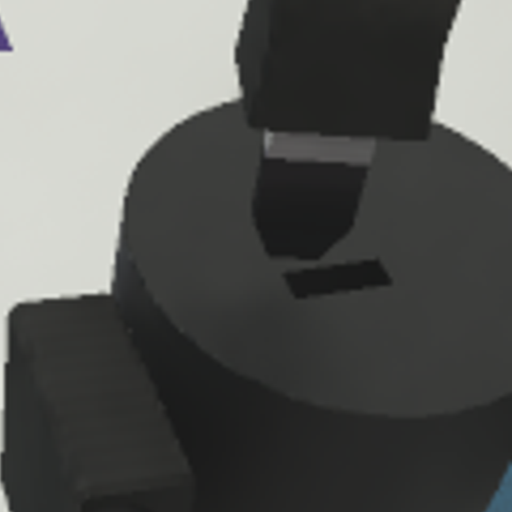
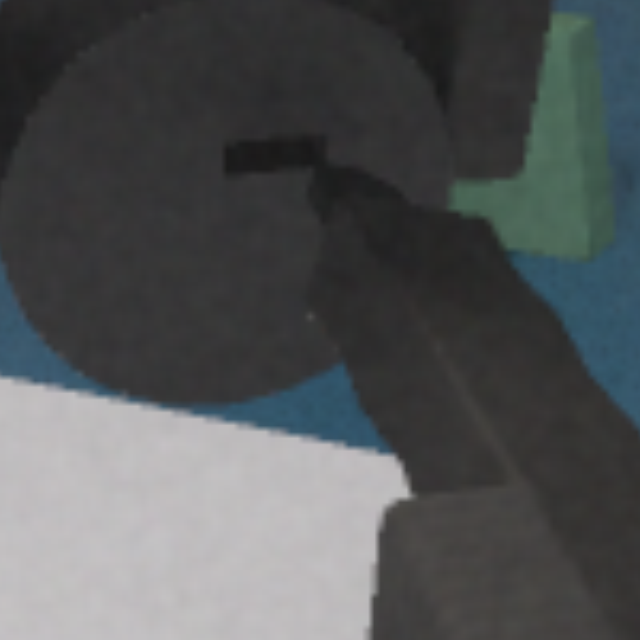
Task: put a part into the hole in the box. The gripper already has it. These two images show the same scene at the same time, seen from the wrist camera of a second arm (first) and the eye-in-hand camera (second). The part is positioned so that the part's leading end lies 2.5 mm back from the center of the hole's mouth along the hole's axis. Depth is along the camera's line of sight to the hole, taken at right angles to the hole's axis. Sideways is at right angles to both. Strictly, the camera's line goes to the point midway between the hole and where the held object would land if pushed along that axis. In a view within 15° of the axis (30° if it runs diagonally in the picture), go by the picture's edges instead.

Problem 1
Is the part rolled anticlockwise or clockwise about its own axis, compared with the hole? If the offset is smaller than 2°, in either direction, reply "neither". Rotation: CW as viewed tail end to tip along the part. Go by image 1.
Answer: Clockwise

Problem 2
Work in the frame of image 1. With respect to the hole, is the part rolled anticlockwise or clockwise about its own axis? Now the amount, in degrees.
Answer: Clockwise, 16°

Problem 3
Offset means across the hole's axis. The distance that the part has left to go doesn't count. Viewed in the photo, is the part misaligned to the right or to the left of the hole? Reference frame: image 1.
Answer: Left

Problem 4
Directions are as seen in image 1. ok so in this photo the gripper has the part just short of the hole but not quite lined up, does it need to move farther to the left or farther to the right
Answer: farther to the right
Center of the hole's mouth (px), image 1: (338, 278)
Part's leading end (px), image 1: (292, 254)
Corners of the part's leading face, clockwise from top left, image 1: (267, 248), (316, 251), (317, 260), (268, 257)
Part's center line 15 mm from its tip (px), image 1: (336, 67)
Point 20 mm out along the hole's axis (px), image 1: (402, 31)
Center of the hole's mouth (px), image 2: (276, 155)
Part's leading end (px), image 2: (338, 170)
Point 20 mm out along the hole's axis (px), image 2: (362, 297)
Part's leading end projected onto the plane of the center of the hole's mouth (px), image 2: (327, 154)
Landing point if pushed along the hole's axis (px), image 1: (285, 282)

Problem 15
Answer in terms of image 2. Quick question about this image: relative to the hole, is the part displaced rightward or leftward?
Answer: It's displaced rightward.

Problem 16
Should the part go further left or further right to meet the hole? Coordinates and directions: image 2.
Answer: left
